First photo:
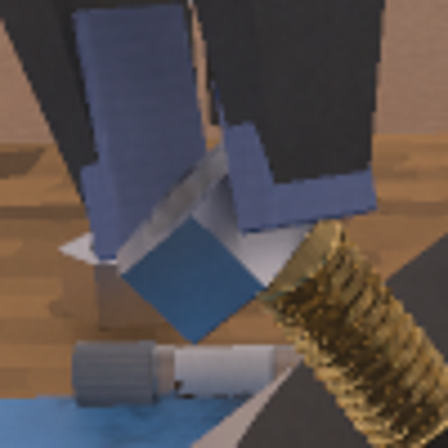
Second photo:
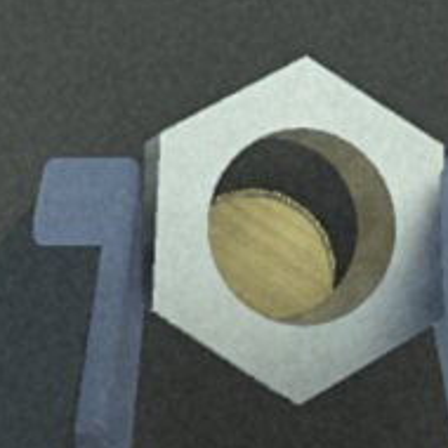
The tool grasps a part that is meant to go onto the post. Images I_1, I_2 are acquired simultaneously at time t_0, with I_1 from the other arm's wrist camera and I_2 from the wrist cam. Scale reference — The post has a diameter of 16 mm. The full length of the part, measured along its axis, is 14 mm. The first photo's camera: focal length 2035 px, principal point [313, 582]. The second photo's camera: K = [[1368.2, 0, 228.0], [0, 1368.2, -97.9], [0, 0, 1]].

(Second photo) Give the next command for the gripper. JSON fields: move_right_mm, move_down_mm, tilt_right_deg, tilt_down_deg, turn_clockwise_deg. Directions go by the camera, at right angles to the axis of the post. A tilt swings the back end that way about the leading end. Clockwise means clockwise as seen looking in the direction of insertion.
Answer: {"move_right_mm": -1.8, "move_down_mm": 4.6, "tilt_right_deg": -10, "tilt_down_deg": 2, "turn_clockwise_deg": 0}

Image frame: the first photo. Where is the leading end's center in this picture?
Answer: [256, 266]

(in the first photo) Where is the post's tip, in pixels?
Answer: [293, 257]

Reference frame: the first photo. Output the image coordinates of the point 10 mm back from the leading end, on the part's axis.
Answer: [203, 215]

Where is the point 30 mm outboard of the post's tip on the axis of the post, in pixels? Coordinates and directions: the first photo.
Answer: [158, 83]

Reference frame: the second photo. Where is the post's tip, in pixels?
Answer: [255, 273]

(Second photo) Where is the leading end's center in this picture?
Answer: [273, 226]

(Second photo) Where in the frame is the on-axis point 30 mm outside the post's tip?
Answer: [258, 300]

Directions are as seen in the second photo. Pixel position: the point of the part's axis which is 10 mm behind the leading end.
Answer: [294, 225]

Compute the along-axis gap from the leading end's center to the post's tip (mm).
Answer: 2.6

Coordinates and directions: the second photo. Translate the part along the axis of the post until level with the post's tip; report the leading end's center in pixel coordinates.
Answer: [272, 225]

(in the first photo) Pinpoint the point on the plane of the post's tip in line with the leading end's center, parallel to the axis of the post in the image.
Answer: [267, 281]
